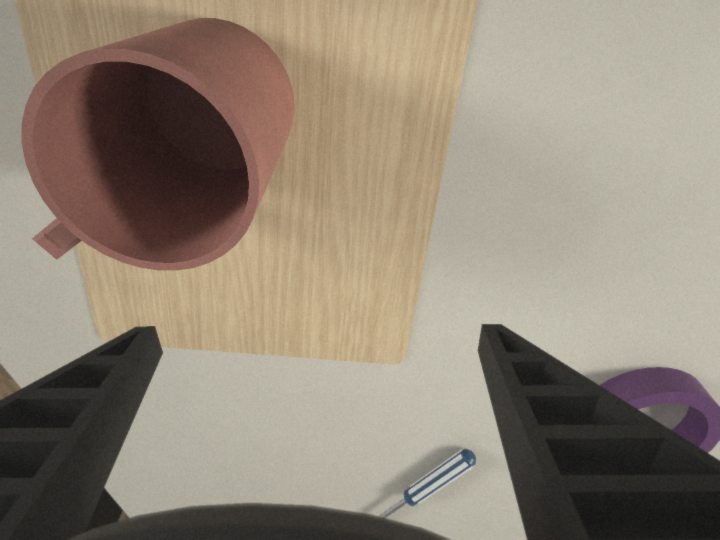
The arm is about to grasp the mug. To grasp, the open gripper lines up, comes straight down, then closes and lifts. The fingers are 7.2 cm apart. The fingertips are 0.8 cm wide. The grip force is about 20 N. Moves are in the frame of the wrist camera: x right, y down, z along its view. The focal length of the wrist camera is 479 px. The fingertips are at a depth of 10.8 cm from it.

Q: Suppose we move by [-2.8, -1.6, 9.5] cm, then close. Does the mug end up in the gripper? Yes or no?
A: No

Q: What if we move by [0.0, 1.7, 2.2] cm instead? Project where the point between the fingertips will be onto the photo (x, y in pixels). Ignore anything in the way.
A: [326, 387]

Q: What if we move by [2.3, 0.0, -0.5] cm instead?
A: [422, 341]
